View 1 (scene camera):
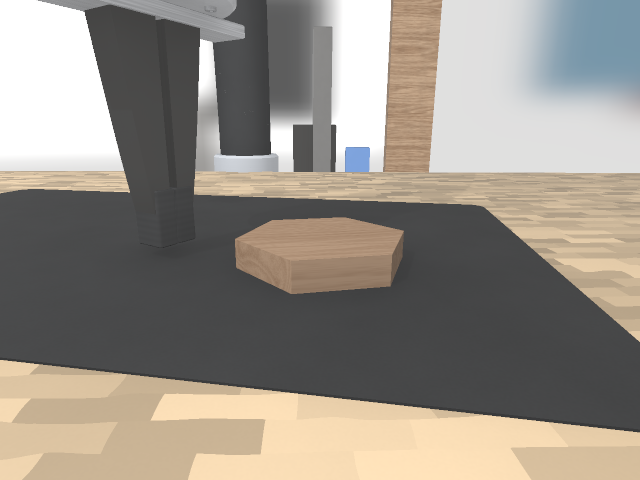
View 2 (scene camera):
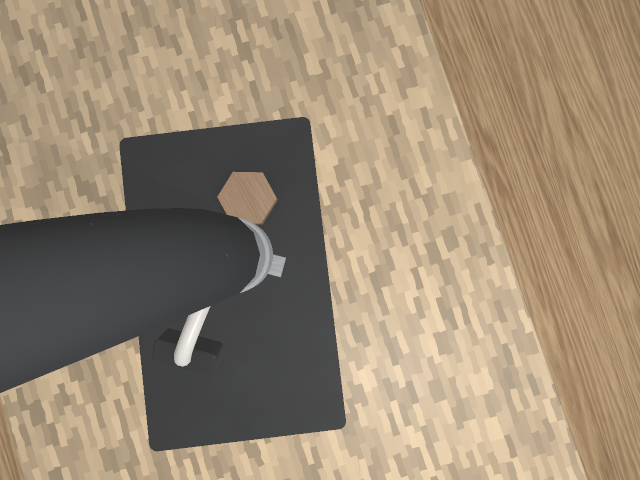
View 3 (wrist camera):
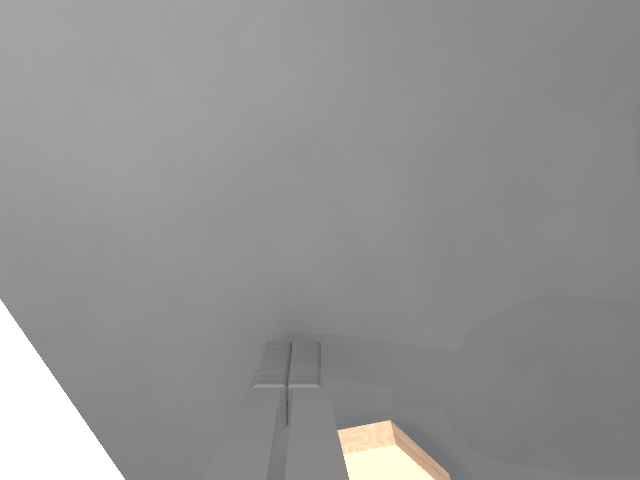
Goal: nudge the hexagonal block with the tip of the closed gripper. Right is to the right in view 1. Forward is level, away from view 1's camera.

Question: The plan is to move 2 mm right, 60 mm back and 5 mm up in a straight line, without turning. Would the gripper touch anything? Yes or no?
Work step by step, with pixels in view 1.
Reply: Path of the gripper's tip: (168, 240) to (108, 276)
Height above the table: 6 mm to 11 mm
Nothing is in the way.
Answer: No
